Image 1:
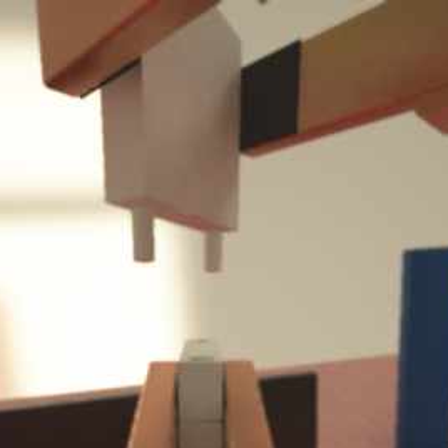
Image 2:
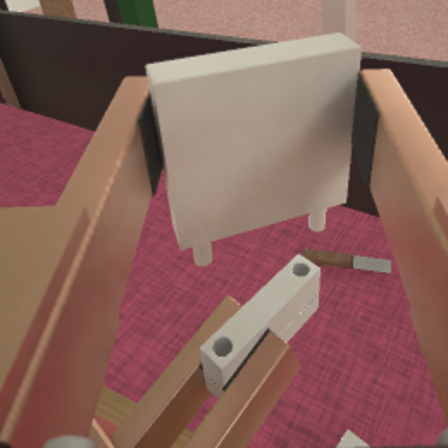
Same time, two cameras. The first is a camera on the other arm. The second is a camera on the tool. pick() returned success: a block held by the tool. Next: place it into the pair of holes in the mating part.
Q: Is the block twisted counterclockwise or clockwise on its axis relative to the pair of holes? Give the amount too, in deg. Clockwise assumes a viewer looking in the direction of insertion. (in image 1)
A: clockwise, 27°
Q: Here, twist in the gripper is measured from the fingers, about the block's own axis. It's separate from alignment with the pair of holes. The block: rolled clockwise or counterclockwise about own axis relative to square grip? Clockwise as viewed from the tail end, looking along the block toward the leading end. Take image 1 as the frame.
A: counterclockwise
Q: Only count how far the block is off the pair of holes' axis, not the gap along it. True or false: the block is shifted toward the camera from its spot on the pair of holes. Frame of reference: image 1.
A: False
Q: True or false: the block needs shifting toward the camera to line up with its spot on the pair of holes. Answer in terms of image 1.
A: True
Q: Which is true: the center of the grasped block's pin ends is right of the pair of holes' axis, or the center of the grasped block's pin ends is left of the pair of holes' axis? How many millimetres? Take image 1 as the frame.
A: left, 4.9 mm
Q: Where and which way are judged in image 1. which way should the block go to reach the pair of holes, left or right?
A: right
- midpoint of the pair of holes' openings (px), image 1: x=200, y=348
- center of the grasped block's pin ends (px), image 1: x=183, y=268
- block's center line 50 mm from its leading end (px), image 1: x=181, y=69
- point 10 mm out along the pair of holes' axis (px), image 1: x=200, y=313
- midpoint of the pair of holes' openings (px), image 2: x=264, y=304
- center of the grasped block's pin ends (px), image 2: x=262, y=243
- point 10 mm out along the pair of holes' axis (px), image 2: x=263, y=285
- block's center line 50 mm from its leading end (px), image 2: x=258, y=114
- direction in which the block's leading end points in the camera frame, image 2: [0.03, 0.85, 0.52]
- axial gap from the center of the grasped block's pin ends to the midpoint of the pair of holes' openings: 22.6 mm
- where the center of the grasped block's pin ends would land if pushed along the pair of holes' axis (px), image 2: x=264, y=287
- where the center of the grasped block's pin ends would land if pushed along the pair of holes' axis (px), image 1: x=184, y=346
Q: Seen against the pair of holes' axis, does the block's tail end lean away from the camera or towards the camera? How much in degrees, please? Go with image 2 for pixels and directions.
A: away, 1°
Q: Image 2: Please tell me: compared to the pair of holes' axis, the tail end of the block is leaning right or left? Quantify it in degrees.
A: 0°
